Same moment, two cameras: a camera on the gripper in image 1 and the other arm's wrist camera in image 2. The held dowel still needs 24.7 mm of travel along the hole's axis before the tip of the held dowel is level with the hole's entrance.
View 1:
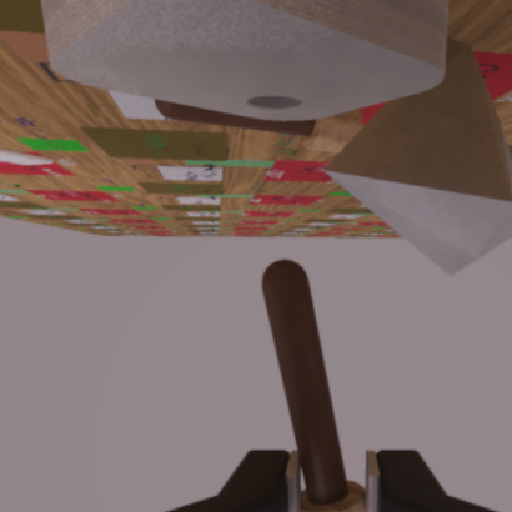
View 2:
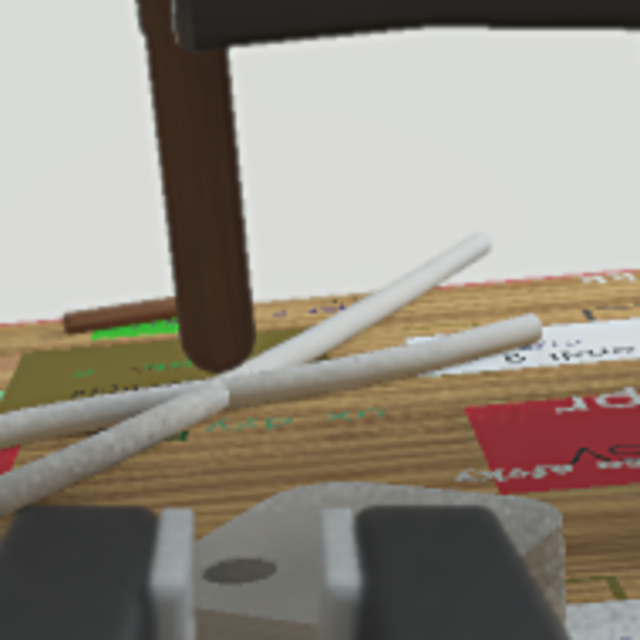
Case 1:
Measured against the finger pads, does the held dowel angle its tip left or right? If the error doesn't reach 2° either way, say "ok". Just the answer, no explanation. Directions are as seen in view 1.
left
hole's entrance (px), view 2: (239, 569)
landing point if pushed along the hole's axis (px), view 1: (275, 103)
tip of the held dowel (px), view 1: (280, 259)
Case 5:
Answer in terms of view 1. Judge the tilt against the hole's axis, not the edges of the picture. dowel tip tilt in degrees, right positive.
-10
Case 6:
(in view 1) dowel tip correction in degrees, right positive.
10
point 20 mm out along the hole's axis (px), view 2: (224, 408)
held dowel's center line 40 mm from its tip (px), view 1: (321, 460)
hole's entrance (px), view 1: (275, 103)
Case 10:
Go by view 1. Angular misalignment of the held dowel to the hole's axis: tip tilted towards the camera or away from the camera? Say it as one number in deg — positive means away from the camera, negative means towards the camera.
-1
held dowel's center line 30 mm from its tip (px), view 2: (194, 116)
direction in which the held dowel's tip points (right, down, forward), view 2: [0.08, 0.87, 0.48]
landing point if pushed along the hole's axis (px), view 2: (240, 569)
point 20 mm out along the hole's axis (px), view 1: (279, 232)
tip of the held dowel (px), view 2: (221, 369)
